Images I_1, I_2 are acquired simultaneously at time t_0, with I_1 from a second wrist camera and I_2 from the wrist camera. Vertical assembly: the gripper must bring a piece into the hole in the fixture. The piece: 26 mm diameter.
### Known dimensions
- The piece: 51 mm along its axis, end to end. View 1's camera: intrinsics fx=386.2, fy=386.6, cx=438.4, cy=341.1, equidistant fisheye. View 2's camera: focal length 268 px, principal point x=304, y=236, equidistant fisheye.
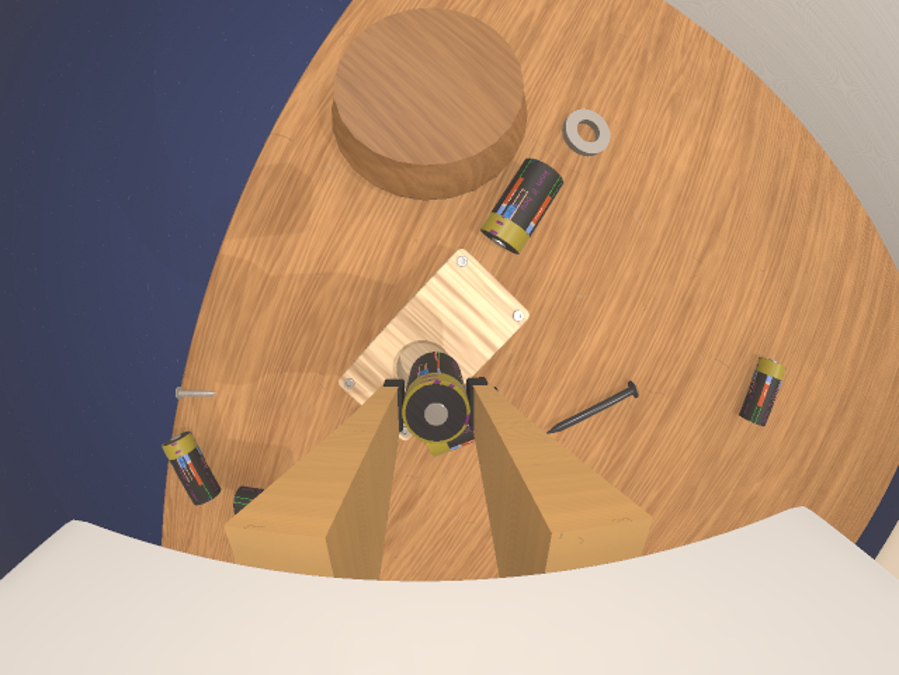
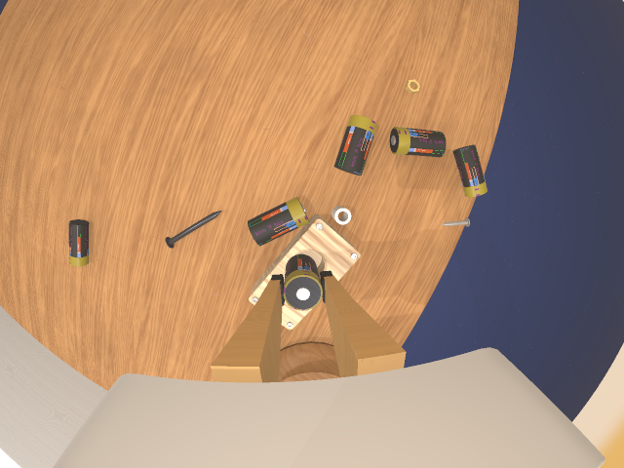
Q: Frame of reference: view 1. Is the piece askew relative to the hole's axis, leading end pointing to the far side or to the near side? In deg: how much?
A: 0°
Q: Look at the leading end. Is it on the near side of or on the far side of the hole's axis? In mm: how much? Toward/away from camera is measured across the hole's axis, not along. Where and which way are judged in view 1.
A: 0.9 mm to the far side
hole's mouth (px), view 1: x=422, y=370
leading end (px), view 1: x=435, y=376
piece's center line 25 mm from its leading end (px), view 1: x=435, y=392
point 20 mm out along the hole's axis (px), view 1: x=421, y=381
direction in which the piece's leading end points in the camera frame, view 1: [-0.01, -0.19, 0.98]
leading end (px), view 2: x=301, y=269
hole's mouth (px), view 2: x=308, y=266
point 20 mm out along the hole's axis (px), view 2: x=310, y=274
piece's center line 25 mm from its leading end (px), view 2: x=302, y=279
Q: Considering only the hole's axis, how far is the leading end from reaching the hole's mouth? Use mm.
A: Hard to tell at this size: about 0 to 17 mm. A closer look would help.
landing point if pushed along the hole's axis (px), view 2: x=301, y=265
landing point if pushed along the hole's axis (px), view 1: x=435, y=372
